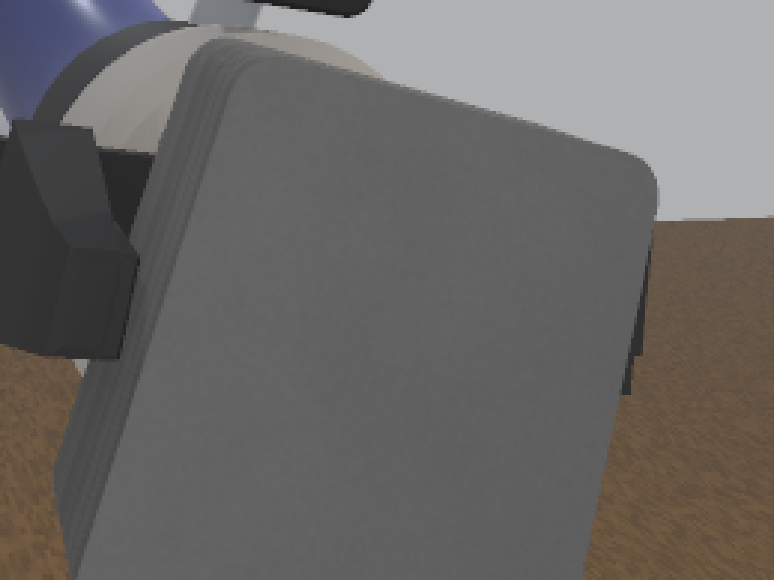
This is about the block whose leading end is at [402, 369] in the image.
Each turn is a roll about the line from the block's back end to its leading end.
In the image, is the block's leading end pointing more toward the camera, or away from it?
Toward
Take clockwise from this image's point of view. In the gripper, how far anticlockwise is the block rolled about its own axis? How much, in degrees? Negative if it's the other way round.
-6
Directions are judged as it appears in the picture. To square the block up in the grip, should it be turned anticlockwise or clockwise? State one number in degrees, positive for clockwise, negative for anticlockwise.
-6
